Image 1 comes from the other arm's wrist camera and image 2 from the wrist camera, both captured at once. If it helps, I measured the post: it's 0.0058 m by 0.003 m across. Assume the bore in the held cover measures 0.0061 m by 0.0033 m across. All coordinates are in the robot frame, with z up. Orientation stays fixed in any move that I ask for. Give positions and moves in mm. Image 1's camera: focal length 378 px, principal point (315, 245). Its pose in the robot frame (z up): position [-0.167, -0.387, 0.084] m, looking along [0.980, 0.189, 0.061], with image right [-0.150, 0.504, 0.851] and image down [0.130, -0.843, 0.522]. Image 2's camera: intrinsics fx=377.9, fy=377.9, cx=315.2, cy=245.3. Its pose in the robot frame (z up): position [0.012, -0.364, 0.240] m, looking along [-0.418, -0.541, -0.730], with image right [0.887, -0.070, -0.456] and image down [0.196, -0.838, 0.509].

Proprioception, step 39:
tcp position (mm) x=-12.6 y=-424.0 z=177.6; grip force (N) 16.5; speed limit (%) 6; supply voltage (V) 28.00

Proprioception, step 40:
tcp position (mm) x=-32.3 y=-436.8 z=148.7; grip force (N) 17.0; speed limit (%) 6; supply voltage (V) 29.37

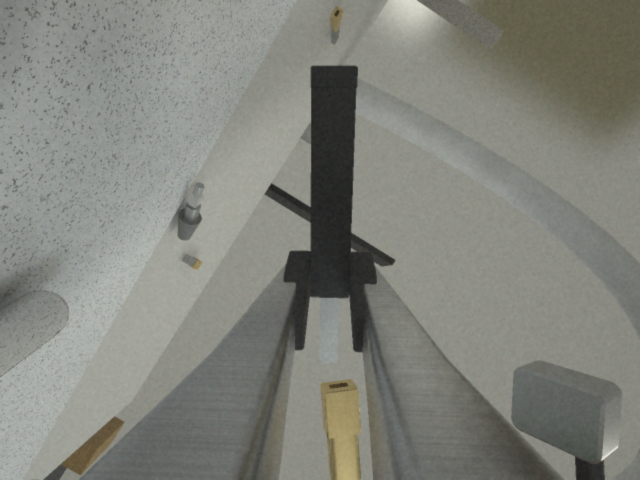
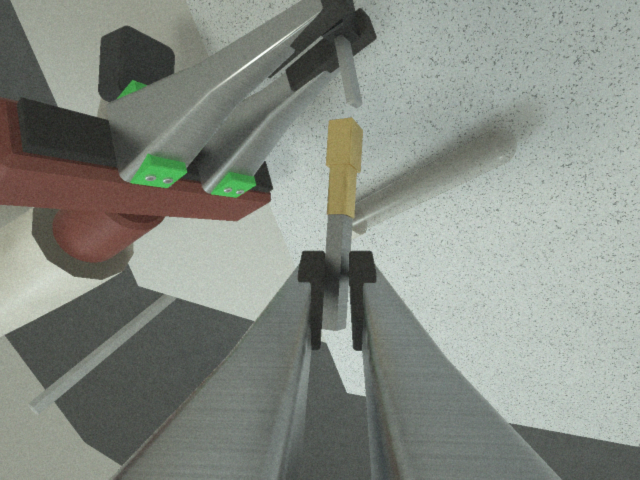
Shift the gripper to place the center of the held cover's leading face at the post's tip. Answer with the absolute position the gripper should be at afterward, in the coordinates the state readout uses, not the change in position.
x=-31.8 y=-432.1 z=142.0
